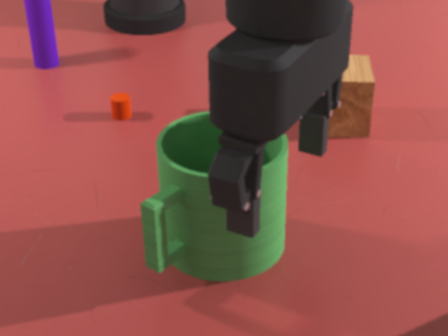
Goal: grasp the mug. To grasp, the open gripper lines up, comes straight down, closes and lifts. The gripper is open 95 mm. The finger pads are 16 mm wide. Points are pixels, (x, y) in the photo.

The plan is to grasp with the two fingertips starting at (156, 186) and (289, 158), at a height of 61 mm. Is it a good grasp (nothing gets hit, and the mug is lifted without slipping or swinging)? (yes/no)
yes
